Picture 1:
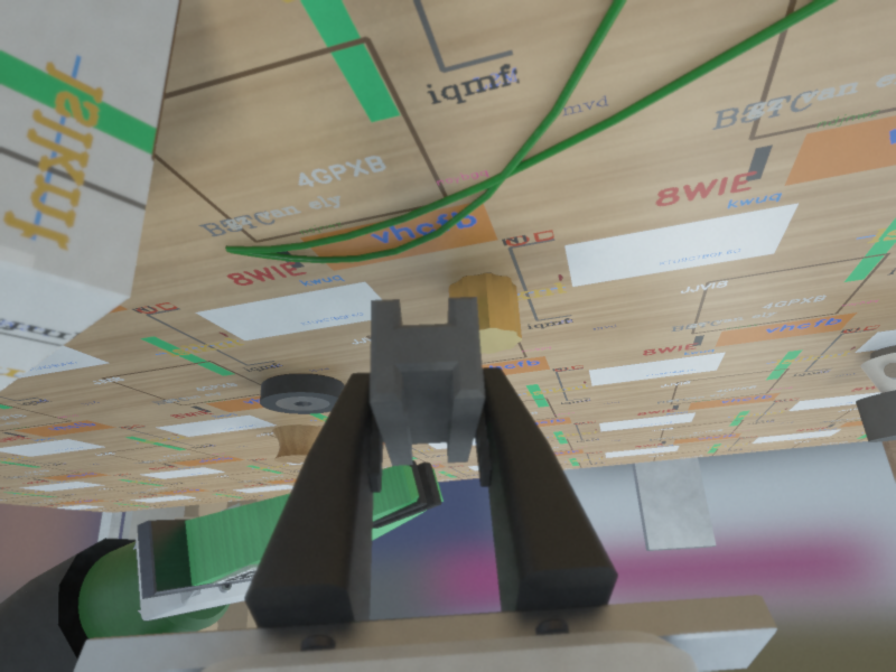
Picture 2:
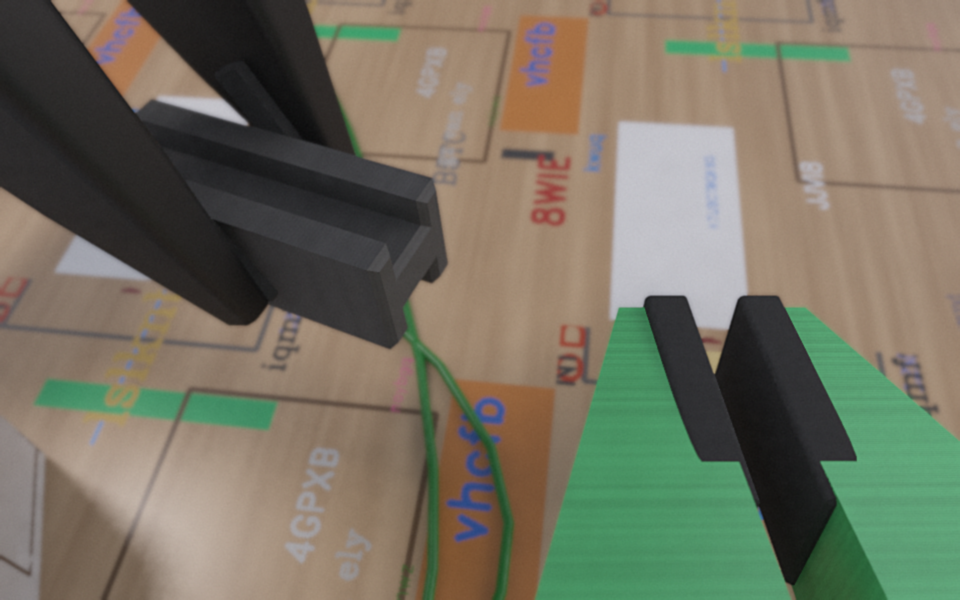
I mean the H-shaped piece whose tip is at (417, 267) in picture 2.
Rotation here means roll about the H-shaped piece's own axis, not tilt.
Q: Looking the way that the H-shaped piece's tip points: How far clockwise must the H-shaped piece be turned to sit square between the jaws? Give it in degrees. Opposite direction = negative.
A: 0.0
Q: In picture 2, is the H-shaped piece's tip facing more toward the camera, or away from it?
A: Toward
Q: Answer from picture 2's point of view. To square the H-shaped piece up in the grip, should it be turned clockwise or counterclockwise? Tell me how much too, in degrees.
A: 0.0°
